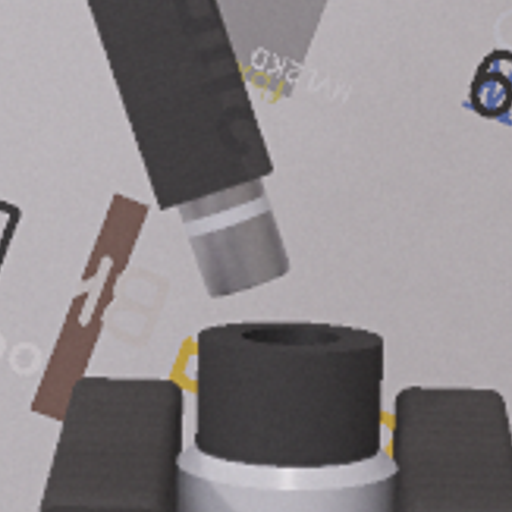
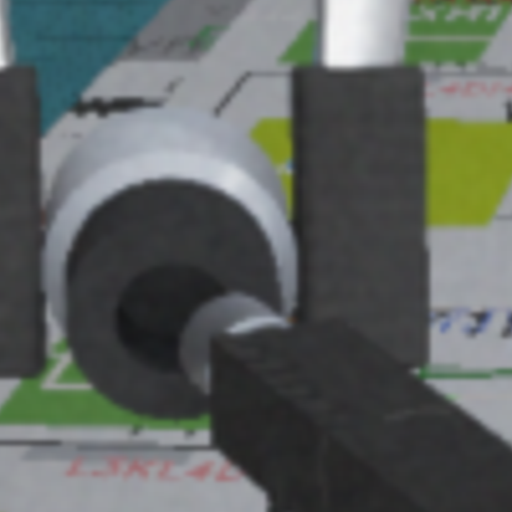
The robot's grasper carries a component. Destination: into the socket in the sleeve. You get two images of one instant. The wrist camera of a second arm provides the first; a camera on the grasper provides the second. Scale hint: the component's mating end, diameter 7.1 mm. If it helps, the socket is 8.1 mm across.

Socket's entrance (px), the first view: (291, 336)
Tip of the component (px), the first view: (250, 283)
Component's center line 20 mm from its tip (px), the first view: (169, 46)
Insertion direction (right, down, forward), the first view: [-0.03, 0.99, 0.13]
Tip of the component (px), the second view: (227, 343)
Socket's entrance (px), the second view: (174, 319)
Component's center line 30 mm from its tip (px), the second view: (421, 499)
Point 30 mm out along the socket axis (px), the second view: (186, 480)
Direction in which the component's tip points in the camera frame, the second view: [-0.53, -0.34, 0.77]
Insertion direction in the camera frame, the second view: [-0.20, -0.36, 0.91]
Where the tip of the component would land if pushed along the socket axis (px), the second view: (225, 323)
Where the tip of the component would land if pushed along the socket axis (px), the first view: (249, 334)
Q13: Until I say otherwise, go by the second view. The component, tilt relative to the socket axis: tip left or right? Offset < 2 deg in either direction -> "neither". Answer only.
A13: Left
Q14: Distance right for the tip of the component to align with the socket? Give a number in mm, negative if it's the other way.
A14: -3.4
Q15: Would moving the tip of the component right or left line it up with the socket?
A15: Left
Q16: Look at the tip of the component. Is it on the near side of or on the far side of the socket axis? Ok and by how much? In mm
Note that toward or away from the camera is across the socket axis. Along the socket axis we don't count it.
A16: Far side, 0.6 mm
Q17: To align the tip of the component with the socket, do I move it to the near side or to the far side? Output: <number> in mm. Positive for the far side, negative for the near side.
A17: -0.6
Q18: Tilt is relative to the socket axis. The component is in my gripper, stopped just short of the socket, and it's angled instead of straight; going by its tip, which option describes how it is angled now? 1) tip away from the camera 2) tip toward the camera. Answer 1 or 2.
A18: 2
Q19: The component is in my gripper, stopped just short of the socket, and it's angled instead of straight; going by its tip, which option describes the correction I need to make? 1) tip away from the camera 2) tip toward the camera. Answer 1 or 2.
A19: 1
